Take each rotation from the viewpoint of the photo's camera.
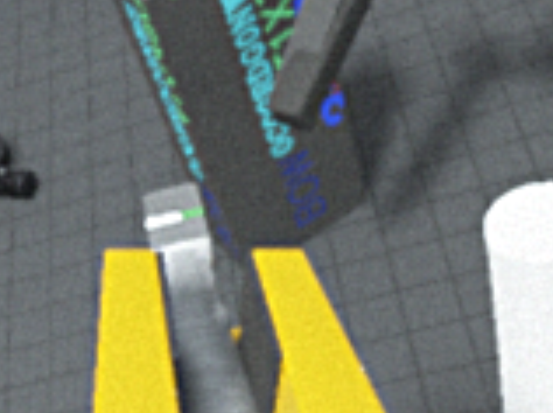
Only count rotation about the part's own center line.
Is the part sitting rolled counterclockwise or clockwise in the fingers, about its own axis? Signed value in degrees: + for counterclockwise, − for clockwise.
15
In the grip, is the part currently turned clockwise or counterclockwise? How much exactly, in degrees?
15° counterclockwise
